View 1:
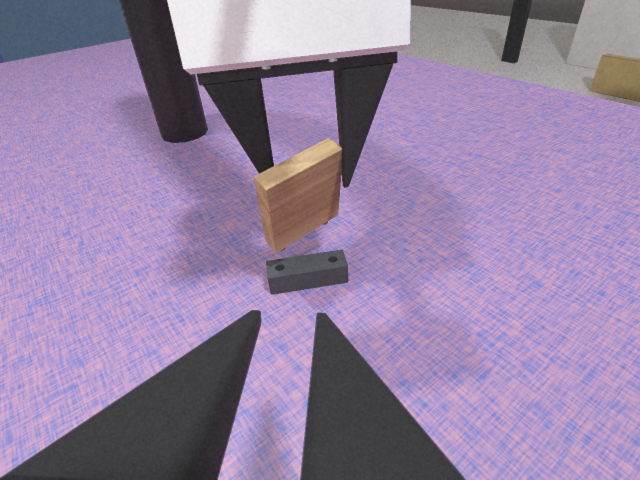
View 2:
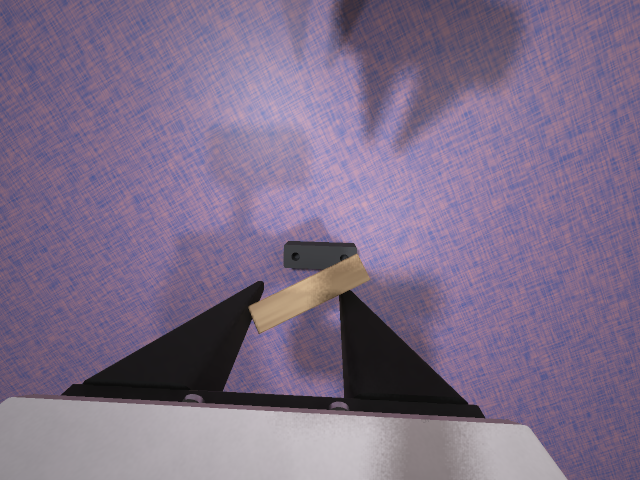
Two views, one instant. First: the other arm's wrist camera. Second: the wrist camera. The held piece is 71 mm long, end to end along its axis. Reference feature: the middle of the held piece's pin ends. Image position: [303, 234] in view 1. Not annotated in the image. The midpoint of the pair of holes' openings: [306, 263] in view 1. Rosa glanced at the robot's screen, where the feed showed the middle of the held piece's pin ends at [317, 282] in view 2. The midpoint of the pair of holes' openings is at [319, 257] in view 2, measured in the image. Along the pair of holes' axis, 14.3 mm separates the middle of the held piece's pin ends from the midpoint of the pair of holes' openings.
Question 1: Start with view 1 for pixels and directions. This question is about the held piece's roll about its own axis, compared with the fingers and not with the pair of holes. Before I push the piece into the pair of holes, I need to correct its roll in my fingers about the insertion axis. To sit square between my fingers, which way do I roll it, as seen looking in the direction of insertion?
Clockwise
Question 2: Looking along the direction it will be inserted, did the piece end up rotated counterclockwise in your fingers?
Yes
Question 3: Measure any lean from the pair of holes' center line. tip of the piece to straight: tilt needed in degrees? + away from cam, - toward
-17°
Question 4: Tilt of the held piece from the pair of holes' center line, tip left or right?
Left
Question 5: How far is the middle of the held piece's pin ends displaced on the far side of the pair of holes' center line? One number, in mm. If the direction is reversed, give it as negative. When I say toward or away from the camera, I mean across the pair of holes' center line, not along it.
+15
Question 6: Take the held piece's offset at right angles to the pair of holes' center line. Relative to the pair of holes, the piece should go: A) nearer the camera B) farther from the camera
A
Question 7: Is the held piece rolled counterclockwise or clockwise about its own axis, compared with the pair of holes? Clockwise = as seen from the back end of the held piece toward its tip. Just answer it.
Counterclockwise
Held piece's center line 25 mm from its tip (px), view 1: [302, 212]
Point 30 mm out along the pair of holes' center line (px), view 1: [302, 229]
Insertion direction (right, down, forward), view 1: [0.06, 0.78, 0.62]
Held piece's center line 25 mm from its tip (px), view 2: [315, 285]
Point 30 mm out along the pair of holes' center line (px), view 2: [318, 269]
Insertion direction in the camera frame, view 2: [0.04, -0.18, 0.98]
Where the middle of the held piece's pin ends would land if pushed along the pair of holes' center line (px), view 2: [318, 276]
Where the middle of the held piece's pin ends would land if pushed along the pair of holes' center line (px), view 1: [304, 249]
